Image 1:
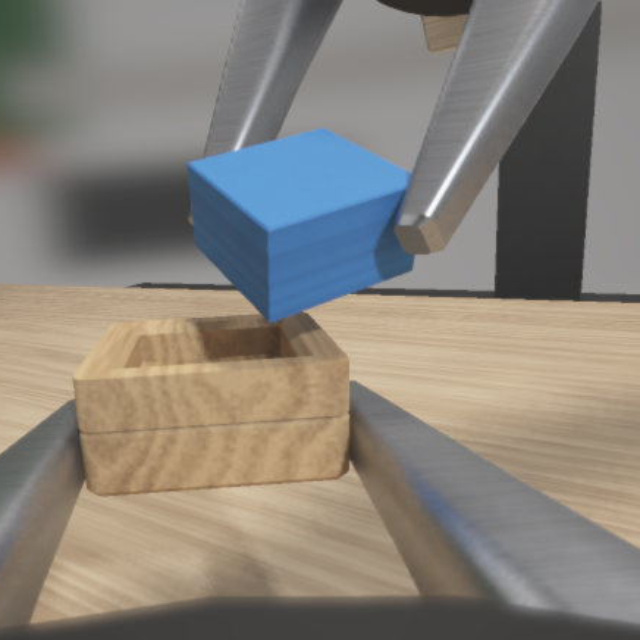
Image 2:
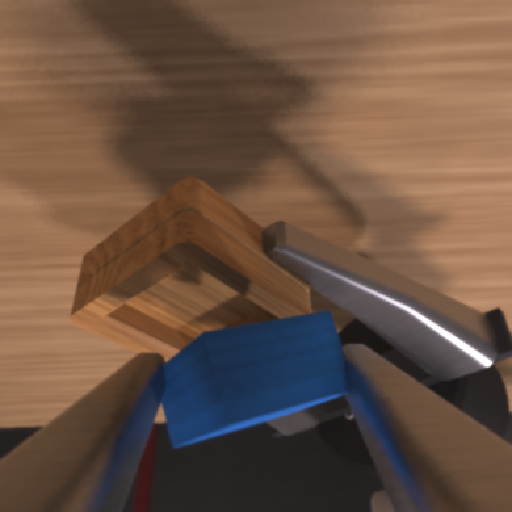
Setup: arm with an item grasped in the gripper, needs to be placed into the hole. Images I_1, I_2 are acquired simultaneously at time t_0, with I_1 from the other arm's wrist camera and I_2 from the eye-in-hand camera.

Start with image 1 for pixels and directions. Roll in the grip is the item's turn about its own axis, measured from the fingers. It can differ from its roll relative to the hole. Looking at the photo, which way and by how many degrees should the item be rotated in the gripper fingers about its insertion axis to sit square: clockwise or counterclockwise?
counterclockwise, 28°
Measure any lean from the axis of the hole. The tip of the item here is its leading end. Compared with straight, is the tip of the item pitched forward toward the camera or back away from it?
The tip is pitched back away from the camera.
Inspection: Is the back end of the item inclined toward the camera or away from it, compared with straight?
The back end is inclined 26° toward the camera.
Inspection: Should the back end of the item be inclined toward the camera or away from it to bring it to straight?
The back end should be inclined 26° away from the camera.
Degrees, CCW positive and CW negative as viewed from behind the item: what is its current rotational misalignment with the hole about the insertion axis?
23°
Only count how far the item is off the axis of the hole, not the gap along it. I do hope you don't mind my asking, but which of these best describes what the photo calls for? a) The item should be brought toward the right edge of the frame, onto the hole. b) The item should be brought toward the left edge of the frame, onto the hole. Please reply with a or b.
b
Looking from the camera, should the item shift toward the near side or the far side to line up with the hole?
Near side
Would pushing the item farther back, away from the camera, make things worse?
Yes
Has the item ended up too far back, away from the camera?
Yes
